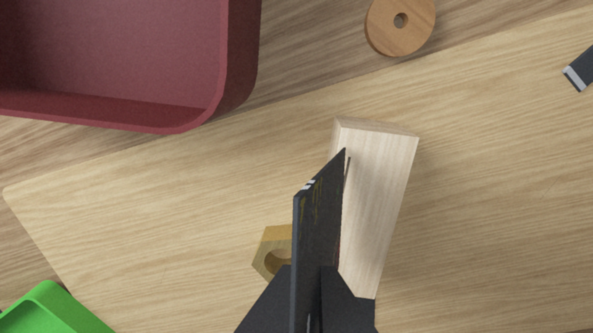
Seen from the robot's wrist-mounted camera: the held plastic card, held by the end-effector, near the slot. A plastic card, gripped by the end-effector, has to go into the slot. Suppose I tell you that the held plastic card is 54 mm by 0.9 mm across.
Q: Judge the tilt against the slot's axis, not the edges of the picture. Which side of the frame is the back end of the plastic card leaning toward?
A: Left
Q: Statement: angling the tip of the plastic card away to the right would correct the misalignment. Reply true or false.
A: false
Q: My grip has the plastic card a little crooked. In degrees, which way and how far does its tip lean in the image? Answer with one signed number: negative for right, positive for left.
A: -8°
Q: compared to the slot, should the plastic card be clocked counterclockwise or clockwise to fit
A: clockwise
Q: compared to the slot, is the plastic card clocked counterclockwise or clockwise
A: counterclockwise
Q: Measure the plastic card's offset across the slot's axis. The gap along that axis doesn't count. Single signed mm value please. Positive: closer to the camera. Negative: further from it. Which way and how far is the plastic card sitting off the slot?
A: 5.0
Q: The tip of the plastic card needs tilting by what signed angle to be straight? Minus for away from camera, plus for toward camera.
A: +13°
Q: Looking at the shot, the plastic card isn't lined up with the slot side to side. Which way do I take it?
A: Left
